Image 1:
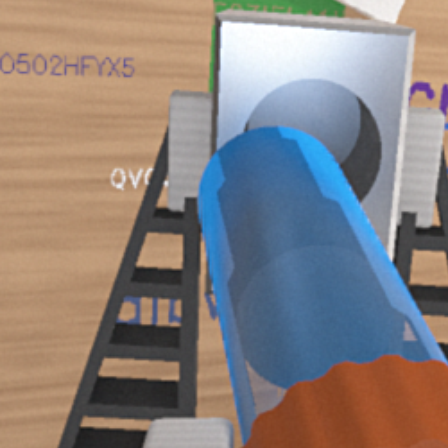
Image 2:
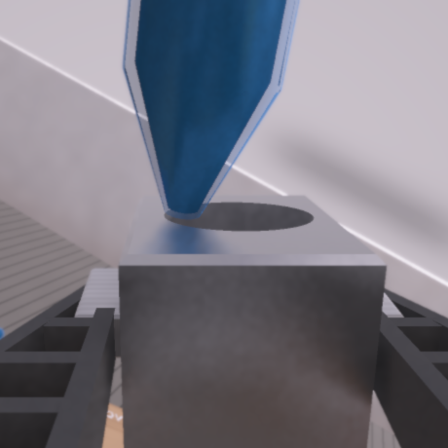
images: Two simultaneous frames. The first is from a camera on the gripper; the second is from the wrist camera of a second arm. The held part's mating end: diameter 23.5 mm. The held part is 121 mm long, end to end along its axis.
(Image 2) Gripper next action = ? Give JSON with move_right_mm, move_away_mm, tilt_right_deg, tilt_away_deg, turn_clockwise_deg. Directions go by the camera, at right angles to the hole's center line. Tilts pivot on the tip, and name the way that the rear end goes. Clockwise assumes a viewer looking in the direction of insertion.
{"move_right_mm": 9.1, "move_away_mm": 2.4, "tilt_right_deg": -8, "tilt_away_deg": 8, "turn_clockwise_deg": 0}
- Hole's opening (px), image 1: (311, 152)
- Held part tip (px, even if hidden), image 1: (257, 160)
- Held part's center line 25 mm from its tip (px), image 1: (274, 209)
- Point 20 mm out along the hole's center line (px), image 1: (314, 169)
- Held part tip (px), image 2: (182, 212)
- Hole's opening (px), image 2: (238, 215)
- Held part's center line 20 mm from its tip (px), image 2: (200, 85)
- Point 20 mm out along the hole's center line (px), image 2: (242, 87)
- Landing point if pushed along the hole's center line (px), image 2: (182, 217)
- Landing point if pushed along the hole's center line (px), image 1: (257, 160)

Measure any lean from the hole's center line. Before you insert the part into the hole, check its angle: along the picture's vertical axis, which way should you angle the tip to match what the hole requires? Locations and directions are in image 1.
Down

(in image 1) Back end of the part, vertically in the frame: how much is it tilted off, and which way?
9.3°, down
